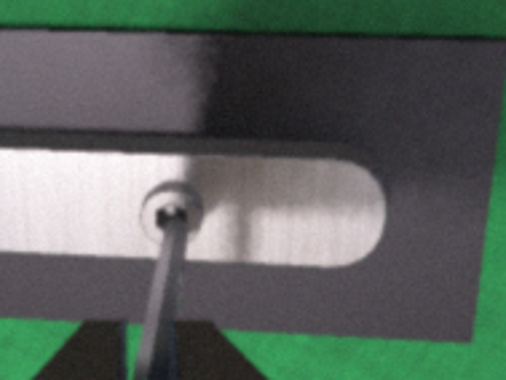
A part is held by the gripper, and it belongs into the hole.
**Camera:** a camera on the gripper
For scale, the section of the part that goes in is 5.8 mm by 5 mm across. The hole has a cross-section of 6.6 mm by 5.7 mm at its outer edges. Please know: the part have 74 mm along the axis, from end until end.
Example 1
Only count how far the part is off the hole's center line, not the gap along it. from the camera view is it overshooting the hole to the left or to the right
to the right

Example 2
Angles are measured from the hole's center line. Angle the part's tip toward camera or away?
toward

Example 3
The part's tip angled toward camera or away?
away

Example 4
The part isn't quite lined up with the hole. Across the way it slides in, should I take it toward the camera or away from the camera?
toward

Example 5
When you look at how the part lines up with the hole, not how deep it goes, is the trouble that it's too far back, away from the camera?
Yes
